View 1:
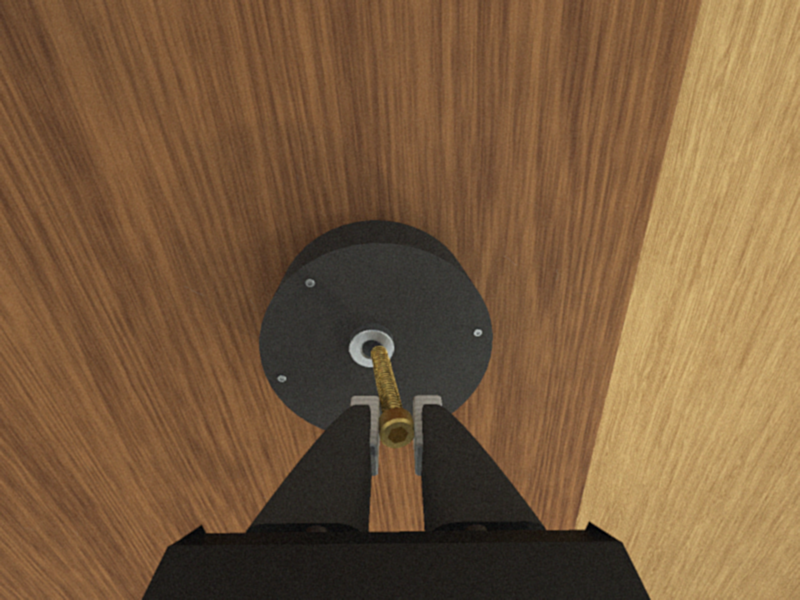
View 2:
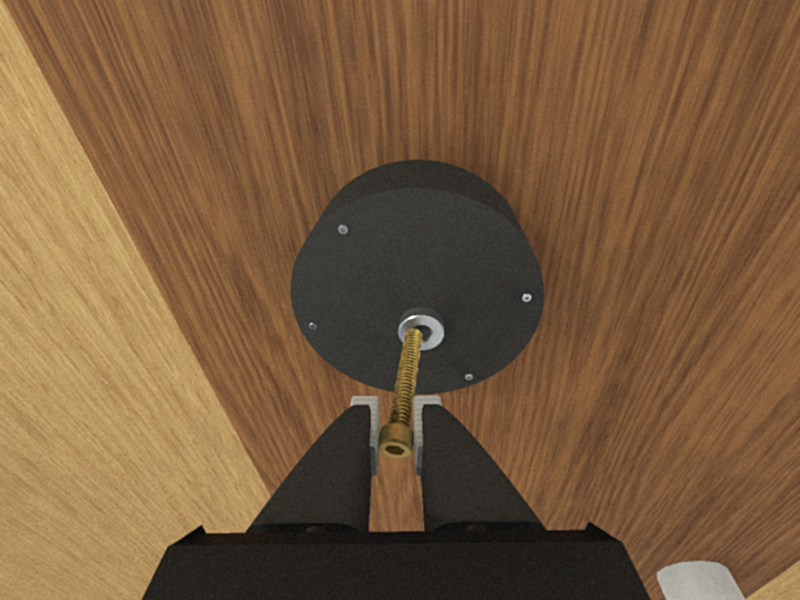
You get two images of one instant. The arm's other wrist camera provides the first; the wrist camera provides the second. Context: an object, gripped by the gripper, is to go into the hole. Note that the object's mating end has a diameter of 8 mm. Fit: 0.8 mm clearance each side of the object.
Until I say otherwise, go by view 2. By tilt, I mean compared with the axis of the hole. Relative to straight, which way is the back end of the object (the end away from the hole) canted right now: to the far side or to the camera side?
Far side
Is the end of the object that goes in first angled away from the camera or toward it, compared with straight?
toward
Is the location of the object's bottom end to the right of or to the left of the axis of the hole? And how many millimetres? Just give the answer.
Left, 3.3 mm
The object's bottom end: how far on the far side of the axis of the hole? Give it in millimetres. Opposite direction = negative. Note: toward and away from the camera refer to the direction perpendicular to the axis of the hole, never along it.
-1.0
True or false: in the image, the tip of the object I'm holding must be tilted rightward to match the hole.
False
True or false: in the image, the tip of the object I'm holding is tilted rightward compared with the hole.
True
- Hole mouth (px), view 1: (371, 349)
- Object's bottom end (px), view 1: (378, 352)
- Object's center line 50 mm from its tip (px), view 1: (395, 423)
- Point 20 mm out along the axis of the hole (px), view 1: (372, 376)
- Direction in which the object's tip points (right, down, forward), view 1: [-0.17, -0.36, 0.92]
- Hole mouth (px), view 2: (421, 333)
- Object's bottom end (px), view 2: (413, 334)
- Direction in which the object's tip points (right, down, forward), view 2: [0.15, -0.64, 0.75]
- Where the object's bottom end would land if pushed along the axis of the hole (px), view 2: (414, 332)
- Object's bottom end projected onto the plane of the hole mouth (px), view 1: (378, 350)
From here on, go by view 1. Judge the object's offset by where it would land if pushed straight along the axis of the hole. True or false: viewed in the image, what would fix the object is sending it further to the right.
False
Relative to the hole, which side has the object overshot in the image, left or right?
Right
